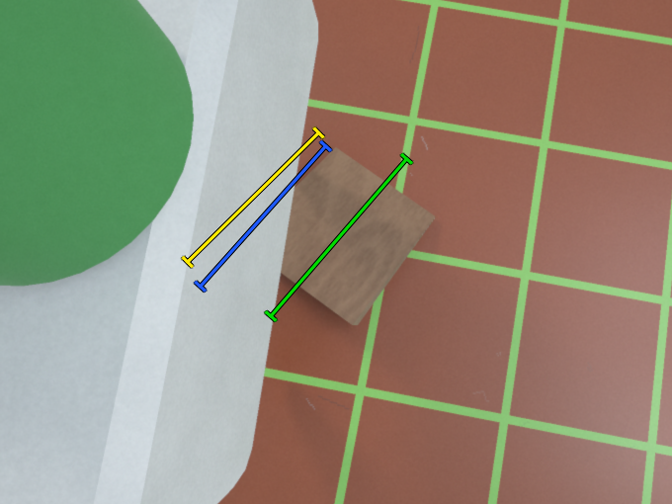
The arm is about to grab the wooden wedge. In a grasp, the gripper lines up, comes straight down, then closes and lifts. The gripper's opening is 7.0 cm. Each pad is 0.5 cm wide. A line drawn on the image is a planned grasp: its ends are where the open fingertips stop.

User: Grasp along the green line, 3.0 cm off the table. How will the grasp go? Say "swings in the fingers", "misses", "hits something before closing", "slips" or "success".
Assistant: misses
